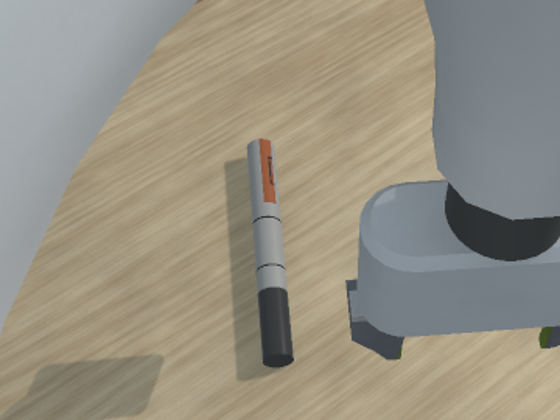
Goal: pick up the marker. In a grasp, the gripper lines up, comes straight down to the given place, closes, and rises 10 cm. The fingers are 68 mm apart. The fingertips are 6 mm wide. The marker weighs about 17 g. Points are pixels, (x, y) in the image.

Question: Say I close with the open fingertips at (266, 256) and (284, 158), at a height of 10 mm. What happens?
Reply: A finger hits the marker on the way in.
